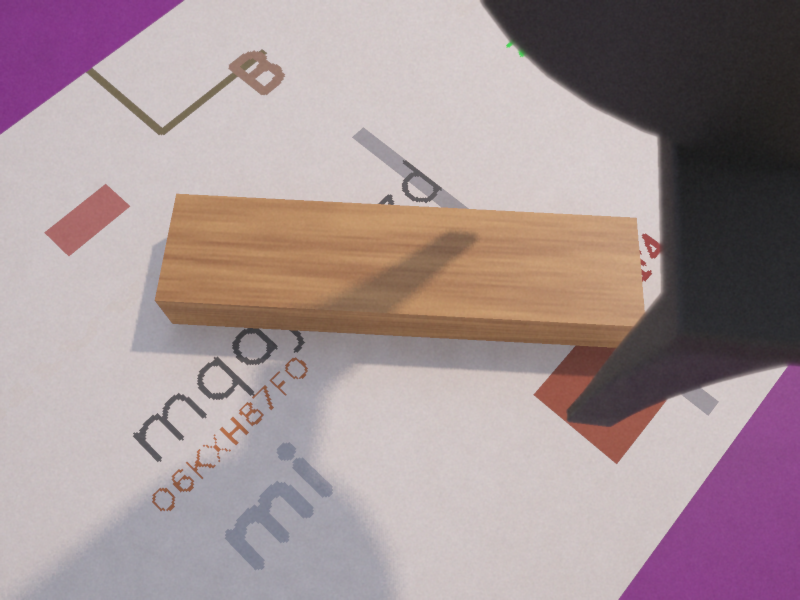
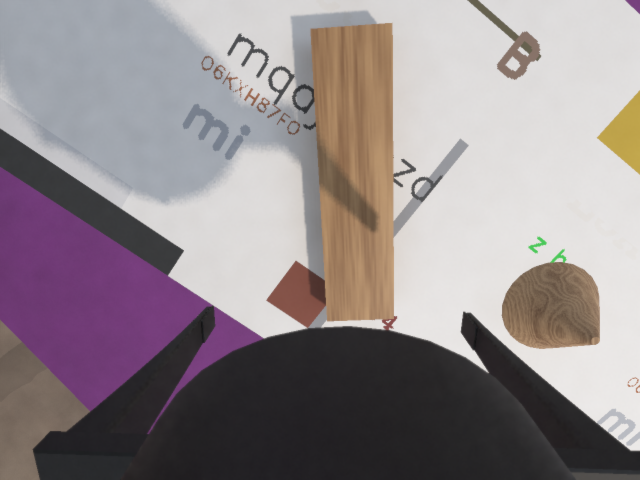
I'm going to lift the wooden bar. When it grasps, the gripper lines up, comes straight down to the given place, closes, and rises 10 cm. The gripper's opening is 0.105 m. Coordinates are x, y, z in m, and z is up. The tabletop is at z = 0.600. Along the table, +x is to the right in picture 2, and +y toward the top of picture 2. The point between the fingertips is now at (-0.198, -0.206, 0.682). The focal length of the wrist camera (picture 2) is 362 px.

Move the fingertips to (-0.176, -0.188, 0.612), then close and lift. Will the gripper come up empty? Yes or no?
No

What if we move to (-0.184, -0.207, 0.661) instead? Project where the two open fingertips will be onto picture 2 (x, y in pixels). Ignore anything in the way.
(256, 300) and (476, 305)

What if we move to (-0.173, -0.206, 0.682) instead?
(272, 316) and (521, 322)
